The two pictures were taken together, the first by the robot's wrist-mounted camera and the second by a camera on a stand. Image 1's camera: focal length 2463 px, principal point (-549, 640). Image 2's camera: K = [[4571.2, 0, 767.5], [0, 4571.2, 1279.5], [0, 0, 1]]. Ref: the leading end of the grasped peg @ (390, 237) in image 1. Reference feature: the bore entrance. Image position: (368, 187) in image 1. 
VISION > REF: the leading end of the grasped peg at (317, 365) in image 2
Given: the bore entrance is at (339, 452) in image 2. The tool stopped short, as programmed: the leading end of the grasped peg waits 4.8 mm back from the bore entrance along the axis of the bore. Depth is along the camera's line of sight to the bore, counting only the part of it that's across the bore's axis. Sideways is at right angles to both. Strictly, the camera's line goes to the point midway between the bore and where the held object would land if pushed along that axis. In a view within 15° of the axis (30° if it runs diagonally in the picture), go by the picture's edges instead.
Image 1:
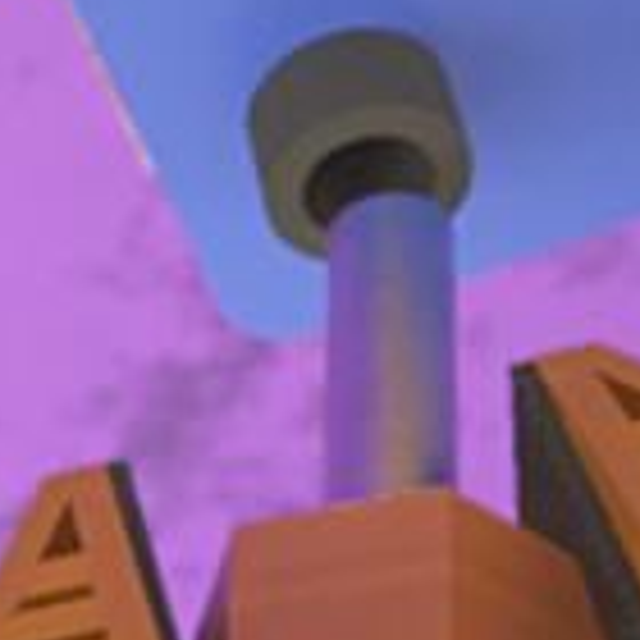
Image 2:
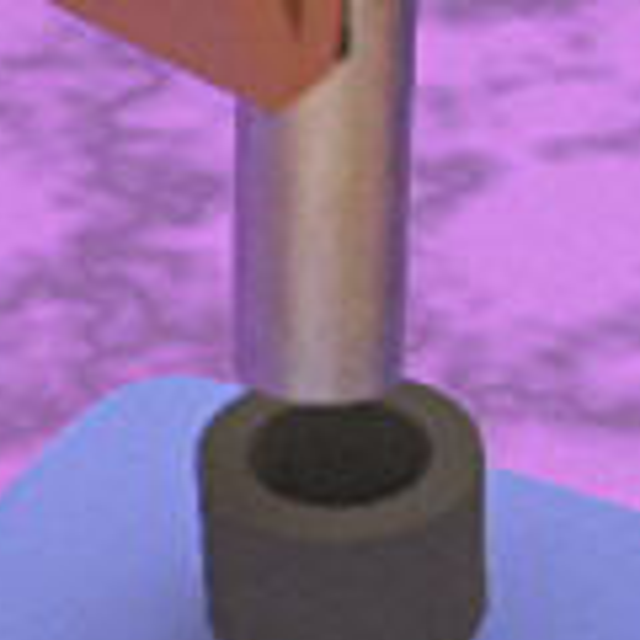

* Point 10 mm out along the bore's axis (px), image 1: (395, 285)
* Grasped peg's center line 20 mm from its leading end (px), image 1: (390, 474)
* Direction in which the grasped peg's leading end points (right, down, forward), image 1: [0.21, -0.80, 0.55]
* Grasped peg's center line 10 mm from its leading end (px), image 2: (322, 154)
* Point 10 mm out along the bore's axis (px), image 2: (329, 265)
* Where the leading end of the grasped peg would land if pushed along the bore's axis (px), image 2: (322, 453)
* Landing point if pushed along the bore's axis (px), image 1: (377, 191)
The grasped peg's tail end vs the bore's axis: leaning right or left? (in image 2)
Right
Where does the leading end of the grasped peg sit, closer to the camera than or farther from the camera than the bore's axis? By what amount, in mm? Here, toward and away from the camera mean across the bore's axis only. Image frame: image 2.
0 mm
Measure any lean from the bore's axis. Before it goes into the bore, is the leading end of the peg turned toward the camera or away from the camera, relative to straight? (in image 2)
toward
